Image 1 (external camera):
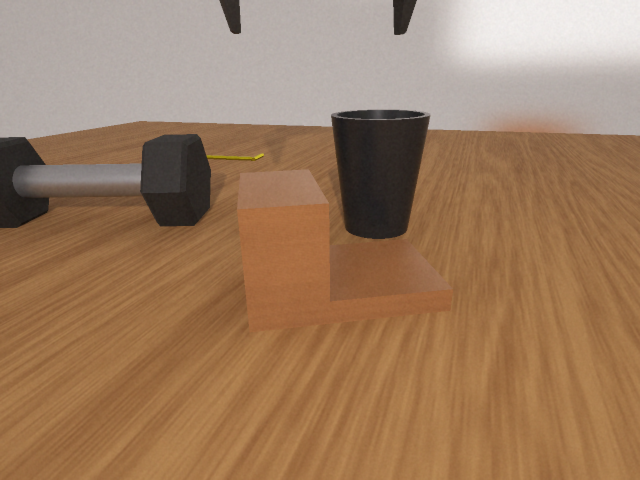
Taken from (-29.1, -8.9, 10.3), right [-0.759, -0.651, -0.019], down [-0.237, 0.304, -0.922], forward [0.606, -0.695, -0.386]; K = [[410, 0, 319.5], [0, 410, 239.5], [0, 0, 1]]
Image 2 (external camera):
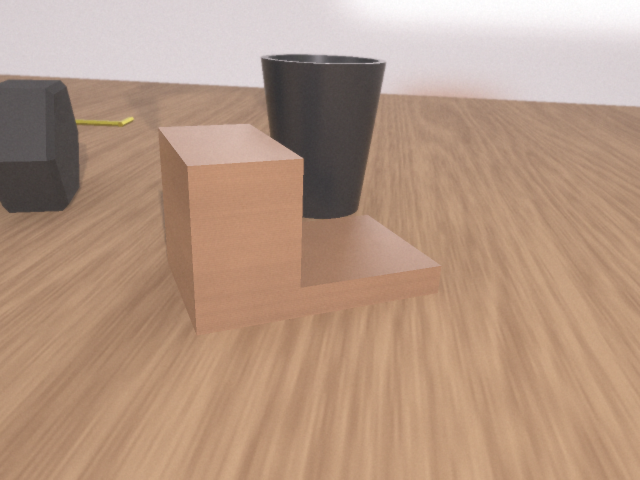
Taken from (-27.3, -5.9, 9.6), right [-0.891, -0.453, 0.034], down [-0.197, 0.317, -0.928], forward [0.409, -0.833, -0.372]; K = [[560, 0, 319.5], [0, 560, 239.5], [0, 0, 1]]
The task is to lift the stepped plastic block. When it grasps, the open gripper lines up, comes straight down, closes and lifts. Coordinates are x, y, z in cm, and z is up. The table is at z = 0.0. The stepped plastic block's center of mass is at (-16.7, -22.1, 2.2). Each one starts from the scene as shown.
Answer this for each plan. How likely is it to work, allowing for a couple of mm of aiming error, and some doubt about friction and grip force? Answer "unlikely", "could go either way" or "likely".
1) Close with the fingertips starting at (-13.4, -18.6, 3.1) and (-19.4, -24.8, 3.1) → likely
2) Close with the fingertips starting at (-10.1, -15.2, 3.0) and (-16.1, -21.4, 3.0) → unlikely
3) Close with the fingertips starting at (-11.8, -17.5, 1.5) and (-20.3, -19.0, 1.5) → unlikely
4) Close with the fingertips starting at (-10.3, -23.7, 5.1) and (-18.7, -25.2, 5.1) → unlikely
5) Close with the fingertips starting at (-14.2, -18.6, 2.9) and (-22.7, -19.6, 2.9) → unlikely
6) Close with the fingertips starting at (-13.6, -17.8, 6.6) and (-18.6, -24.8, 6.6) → unlikely
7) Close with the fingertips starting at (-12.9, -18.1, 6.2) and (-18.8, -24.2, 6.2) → unlikely
